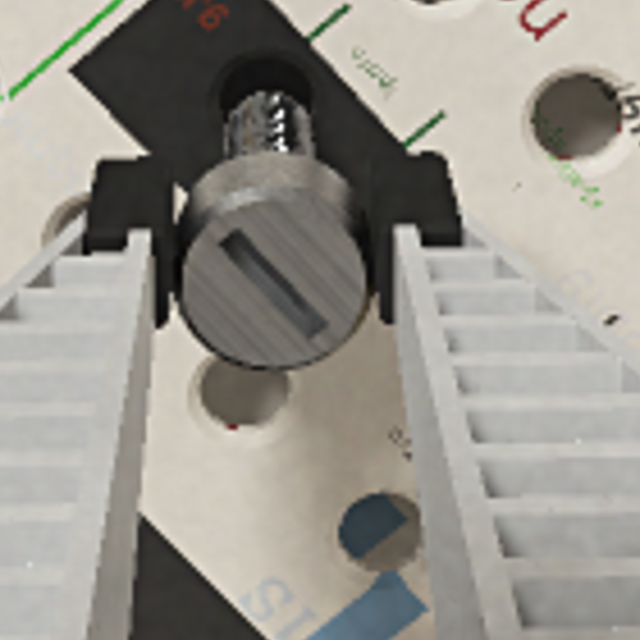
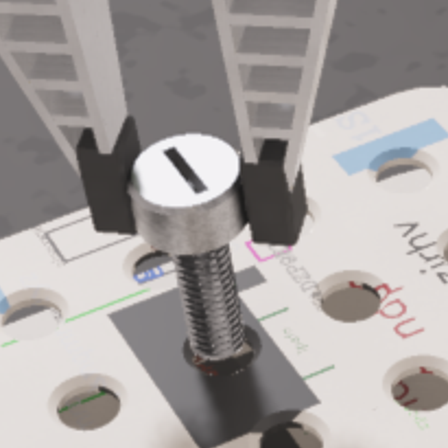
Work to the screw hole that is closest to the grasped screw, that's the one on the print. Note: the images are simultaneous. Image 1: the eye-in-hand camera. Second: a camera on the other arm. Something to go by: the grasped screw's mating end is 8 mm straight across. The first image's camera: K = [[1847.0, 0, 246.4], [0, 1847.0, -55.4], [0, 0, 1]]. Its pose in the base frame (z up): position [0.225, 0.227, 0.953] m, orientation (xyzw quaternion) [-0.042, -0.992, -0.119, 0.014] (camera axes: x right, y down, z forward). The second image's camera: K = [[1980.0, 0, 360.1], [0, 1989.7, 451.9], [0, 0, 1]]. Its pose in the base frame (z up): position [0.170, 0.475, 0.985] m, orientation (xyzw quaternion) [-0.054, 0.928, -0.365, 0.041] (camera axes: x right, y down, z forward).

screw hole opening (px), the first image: (267, 106)
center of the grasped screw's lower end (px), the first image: (269, 131)
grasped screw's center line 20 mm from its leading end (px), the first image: (271, 224)
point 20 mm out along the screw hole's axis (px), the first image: (279, 185)
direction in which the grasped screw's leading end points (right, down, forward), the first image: [0.00, -0.27, 0.96]
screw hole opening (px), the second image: (222, 347)
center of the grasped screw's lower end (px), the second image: (218, 340)
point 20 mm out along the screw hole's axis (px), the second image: (209, 237)
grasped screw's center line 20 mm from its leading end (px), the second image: (197, 232)
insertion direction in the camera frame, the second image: [0.04, 0.68, 0.73]
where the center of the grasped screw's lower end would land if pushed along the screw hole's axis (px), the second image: (219, 355)
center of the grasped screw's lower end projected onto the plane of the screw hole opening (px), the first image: (267, 121)
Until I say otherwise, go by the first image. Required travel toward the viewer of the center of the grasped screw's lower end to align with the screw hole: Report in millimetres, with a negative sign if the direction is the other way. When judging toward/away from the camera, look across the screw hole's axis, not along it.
1
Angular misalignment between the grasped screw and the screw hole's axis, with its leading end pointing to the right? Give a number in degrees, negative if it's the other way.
2.5
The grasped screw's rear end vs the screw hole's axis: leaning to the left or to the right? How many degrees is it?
2.5 deg left
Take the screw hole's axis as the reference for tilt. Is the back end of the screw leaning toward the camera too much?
No
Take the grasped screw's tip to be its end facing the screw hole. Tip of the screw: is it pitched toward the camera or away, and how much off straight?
Toward, 1.8°
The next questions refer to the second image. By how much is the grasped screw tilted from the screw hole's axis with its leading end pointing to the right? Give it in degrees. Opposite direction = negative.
2.8
